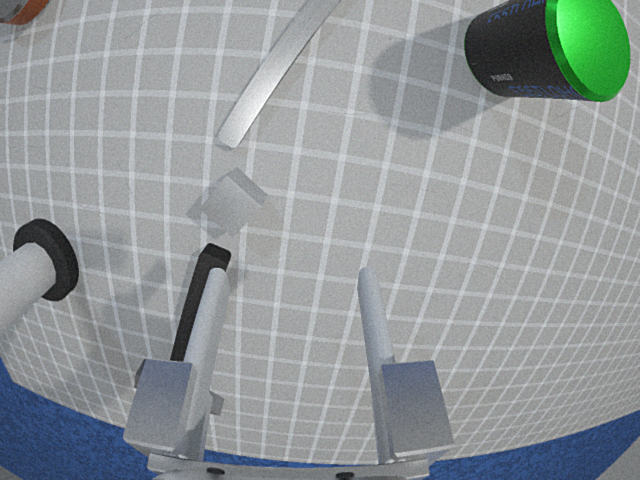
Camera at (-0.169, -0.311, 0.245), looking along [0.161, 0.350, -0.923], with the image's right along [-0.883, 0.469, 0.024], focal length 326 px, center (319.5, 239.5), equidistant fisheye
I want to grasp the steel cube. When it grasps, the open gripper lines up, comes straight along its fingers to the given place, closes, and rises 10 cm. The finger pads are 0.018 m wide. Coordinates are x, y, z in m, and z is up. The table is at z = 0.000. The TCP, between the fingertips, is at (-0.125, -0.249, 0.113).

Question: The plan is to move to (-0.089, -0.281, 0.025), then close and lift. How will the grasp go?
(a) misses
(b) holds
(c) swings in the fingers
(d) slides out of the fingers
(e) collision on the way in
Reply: b

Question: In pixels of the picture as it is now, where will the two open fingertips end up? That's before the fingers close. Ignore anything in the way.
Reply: (193, 207) and (274, 204)

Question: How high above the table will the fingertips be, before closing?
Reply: 0.025 m
